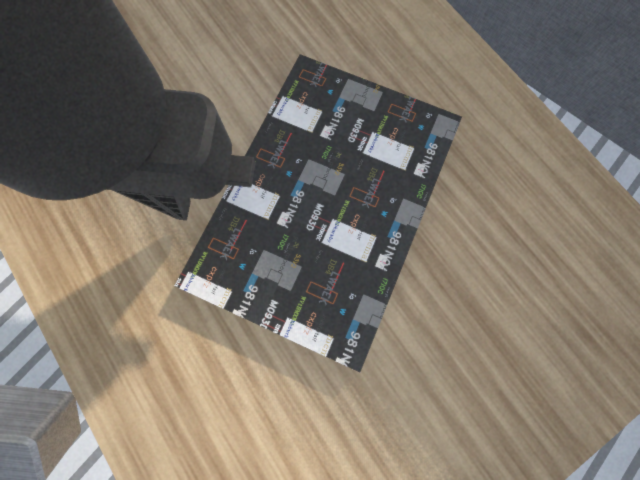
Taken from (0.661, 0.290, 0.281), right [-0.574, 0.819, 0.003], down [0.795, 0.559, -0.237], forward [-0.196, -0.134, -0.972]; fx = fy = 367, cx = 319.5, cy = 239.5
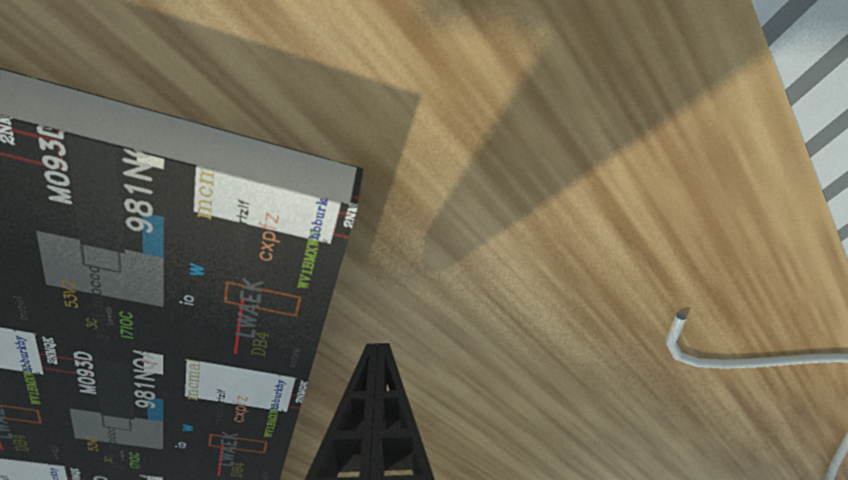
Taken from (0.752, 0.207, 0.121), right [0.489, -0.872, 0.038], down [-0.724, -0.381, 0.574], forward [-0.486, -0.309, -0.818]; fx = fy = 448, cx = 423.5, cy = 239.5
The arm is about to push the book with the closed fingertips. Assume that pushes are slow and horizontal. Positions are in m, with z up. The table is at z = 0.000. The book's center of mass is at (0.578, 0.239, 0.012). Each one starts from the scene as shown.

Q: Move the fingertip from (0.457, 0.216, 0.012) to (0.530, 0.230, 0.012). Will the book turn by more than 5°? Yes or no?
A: No

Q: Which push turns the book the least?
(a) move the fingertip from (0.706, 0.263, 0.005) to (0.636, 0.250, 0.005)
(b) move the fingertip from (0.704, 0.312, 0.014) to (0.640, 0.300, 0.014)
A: (a)

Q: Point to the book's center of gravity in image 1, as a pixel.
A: (326, 201)

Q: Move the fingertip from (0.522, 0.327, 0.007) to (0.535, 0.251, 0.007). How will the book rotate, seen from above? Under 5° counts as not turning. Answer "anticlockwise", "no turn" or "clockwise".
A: anticlockwise

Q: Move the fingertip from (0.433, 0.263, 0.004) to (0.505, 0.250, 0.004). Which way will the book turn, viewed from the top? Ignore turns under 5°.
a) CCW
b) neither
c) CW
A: b

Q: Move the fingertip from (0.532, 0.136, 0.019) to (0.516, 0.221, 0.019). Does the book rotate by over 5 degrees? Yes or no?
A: Yes

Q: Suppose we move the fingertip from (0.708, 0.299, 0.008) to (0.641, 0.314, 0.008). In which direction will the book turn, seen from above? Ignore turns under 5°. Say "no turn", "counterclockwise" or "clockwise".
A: counterclockwise

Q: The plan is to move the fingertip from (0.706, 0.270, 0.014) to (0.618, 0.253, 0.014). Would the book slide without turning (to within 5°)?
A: Yes

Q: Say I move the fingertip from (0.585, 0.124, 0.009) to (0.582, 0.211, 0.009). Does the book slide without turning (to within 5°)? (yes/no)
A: yes

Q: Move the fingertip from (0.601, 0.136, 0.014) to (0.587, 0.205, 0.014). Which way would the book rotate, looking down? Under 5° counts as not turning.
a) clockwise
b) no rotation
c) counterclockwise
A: b
